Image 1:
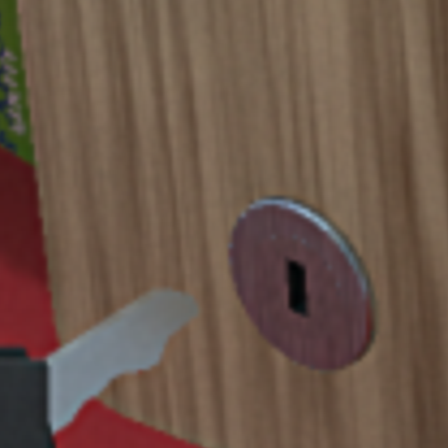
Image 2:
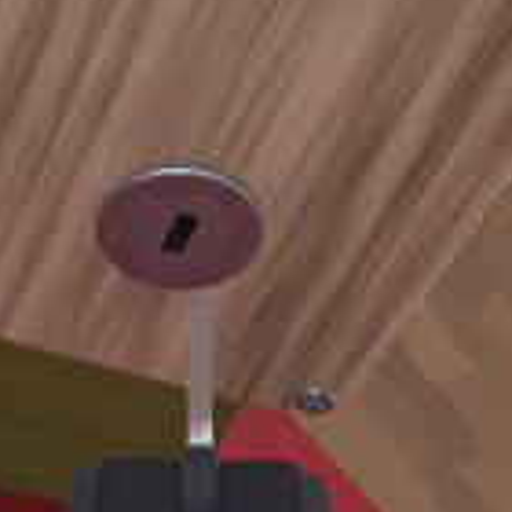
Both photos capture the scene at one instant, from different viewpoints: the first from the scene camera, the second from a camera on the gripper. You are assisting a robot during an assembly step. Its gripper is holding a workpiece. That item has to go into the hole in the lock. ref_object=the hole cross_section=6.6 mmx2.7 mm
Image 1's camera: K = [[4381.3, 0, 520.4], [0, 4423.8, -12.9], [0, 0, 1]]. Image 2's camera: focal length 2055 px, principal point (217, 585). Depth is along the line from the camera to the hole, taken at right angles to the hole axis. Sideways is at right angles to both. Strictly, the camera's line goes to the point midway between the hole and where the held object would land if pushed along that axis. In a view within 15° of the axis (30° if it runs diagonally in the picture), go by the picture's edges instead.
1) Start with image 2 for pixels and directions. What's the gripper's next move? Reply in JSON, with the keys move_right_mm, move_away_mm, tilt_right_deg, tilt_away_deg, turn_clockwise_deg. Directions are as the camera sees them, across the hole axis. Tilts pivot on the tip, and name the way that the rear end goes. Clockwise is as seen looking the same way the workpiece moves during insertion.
{"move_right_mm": -2.6, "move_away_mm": 6.0, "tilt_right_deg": 0, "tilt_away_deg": 0, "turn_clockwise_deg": 21}
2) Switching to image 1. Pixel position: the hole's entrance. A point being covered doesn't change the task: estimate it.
(297, 287)
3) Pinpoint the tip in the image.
(188, 304)
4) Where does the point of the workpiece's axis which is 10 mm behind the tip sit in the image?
(124, 347)
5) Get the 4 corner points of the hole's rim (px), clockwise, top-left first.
(285, 257), (304, 264), (309, 317), (290, 310)
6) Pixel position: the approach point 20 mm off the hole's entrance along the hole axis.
(173, 370)
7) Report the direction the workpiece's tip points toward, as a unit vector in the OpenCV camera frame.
[0.61, -0.38, 0.69]
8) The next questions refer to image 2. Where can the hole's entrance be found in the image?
(180, 233)
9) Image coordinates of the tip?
(201, 306)
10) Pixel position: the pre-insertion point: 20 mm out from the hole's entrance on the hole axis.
(177, 361)
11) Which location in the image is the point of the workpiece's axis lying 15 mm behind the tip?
(200, 409)
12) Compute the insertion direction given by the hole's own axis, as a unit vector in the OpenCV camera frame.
[0.01, -0.82, 0.58]
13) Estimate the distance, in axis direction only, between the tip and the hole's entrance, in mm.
17 mm
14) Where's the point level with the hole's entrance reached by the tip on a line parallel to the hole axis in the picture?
(203, 197)
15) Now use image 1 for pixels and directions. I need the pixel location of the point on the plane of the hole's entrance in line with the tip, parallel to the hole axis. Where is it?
(295, 235)
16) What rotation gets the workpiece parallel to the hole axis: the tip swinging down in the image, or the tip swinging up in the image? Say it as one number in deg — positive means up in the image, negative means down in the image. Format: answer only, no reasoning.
0.0
